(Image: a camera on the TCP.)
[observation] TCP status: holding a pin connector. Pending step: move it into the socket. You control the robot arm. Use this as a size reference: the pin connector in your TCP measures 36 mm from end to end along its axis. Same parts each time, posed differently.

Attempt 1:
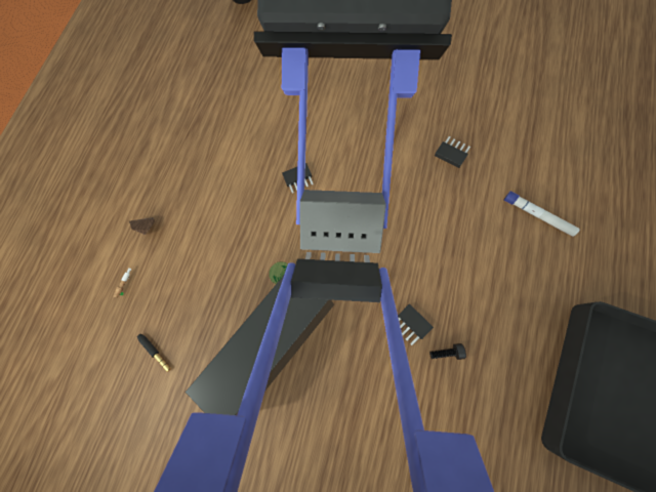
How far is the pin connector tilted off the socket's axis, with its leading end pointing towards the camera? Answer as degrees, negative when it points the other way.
0

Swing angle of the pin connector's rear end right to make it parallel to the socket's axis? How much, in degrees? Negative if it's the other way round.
0
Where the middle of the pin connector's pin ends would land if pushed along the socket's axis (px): (338, 235)

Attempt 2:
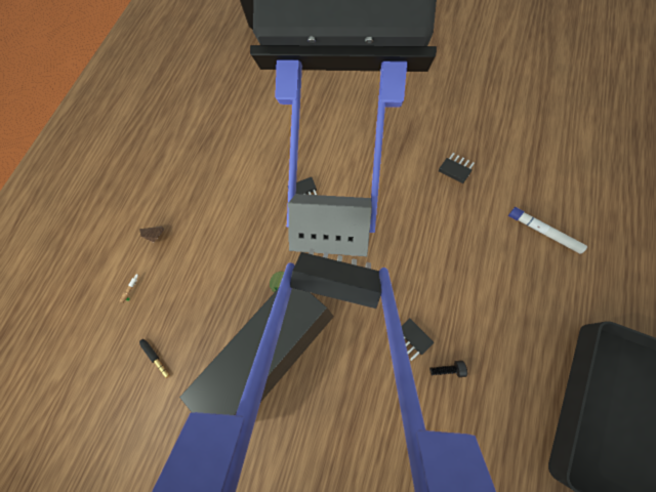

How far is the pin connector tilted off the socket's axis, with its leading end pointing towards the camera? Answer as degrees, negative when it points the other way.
0

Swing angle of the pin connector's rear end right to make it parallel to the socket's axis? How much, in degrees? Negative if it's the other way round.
0
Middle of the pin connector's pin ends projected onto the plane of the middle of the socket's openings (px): (343, 238)

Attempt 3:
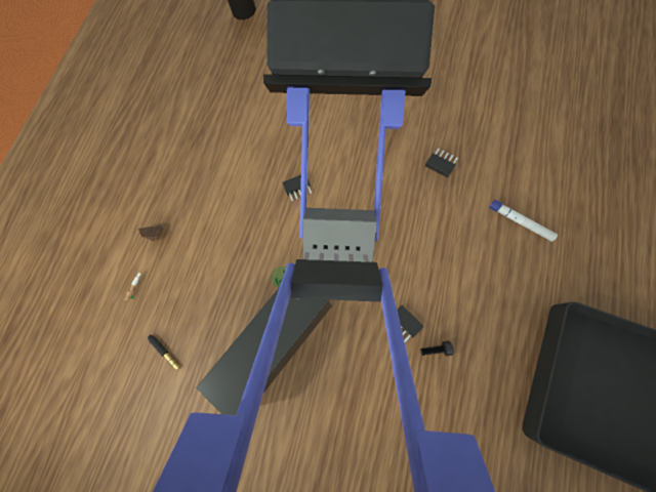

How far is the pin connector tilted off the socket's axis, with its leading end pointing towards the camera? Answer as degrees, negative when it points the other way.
0

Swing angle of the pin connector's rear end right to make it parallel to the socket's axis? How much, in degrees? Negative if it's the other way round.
-1
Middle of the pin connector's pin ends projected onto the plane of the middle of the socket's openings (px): (337, 220)
